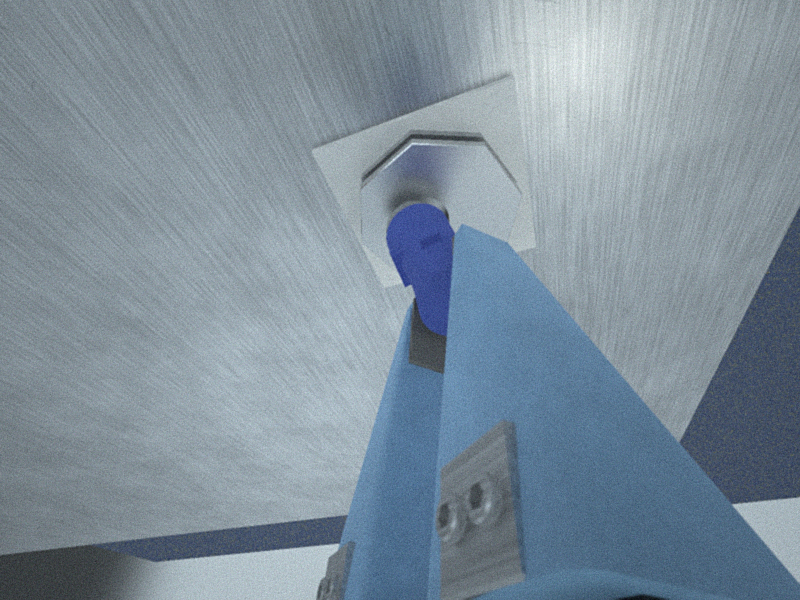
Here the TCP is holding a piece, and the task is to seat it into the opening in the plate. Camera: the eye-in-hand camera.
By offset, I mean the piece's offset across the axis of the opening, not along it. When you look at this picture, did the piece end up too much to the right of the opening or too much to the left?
left

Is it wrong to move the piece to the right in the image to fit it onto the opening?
No

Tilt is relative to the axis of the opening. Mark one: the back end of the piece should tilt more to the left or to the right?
left

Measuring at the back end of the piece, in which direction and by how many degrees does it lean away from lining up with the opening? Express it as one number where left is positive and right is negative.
-13°

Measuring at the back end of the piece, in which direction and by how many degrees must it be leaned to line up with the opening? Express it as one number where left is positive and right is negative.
+13°

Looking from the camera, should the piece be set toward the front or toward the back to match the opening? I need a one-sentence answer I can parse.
It should be set toward the back.

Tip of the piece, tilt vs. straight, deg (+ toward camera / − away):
-12°
